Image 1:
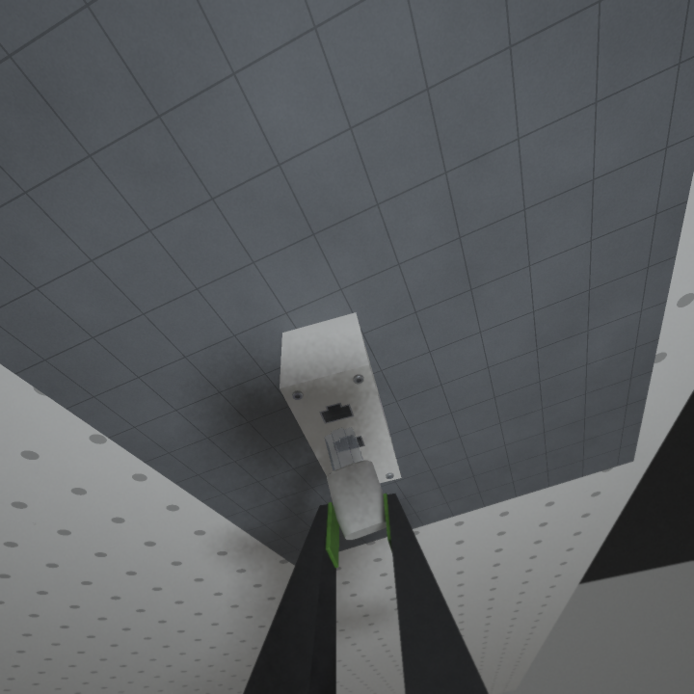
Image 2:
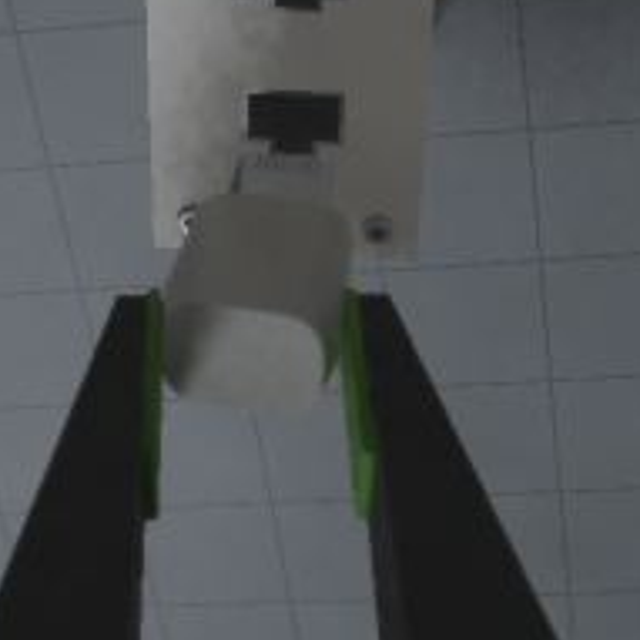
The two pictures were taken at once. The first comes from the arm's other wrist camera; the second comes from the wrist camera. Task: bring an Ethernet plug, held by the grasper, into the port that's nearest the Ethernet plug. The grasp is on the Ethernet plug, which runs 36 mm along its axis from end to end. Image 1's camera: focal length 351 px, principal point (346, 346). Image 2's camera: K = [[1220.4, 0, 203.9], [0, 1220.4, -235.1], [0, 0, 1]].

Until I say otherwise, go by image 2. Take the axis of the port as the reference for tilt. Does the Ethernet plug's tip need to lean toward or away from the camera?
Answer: It needs to lean toward the camera.
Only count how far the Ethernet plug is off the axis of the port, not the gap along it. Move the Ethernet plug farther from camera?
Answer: No
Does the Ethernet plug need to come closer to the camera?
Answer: Yes.
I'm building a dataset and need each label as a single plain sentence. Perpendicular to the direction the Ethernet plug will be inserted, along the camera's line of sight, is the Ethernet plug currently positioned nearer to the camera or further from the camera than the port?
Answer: It is positioned further from the camera.
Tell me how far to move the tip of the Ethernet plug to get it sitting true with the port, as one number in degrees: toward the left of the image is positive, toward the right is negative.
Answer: 6°
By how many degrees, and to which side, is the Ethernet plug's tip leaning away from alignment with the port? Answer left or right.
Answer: 6 degrees, right
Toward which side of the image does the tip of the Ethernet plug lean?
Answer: Right
